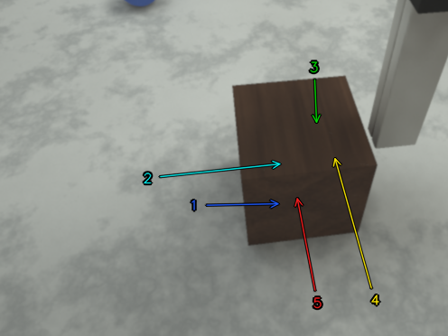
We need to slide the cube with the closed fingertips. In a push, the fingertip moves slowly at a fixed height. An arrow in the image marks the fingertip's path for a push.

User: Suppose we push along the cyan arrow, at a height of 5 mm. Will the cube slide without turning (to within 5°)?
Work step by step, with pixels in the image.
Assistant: The push goes from (160, 176) to (279, 163).
In the image, it goes mostly right.
The center of mass is at (296, 160). Projected to the push's height, it's at (295, 186).
The push's line passes above the center of mass.
Pushing right, above the center of mass, turns it clockwise.
Answer: No.
